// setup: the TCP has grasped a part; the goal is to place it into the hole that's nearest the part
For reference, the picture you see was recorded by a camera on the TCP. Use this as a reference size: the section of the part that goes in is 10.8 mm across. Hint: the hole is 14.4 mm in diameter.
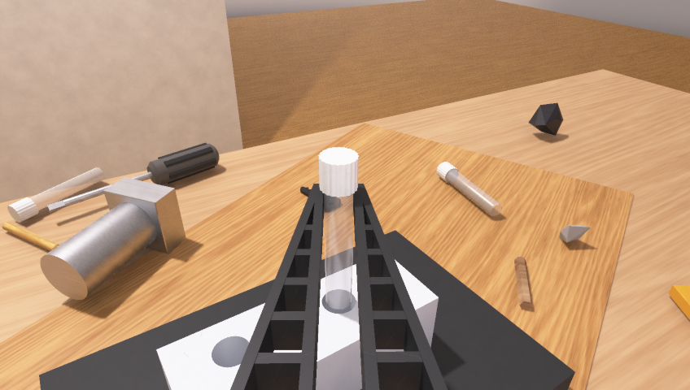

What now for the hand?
It's lined up and straight, so guide it straight in.
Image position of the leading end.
(338, 300)
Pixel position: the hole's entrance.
(338, 301)
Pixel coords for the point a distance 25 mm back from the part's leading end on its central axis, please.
(338, 254)
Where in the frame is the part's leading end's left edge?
(327, 300)
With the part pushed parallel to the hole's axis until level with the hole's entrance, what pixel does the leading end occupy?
(338, 303)
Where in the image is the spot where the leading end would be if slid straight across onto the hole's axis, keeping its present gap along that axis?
(338, 298)
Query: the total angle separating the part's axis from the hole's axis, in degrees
0°
